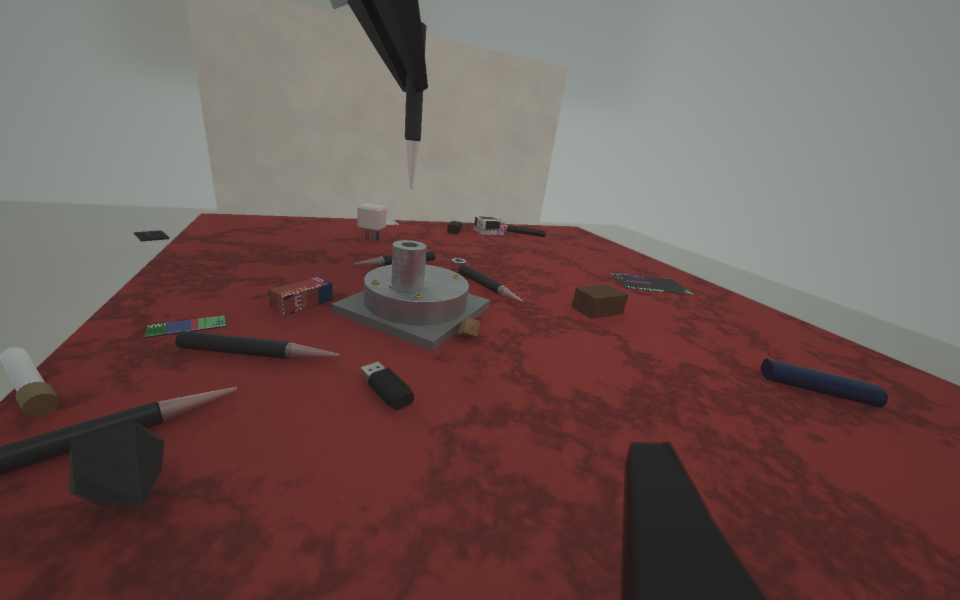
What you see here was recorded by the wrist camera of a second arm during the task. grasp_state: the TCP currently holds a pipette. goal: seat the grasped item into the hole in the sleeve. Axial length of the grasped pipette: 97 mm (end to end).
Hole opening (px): (409, 244)
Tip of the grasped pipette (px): (410, 188)
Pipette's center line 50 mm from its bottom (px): (413, 109)
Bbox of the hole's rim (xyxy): [401, 242, 418, 247]
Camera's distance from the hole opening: 29.4 cm
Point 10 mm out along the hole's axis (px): (410, 231)
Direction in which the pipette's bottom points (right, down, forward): [-0.11, 0.91, 0.40]
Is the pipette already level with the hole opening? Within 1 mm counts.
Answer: No
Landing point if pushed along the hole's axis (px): (407, 246)
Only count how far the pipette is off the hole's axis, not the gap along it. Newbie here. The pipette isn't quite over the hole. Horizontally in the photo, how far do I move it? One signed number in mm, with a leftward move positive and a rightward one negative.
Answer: -1.4 mm
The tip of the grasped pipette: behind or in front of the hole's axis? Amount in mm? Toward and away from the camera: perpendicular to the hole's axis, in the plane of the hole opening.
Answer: Can't tell exactly from this view: somewhere between 9.0 mm in front and 3.0 mm behind. A closer look or another angle would help.
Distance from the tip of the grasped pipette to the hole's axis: 4.2 mm
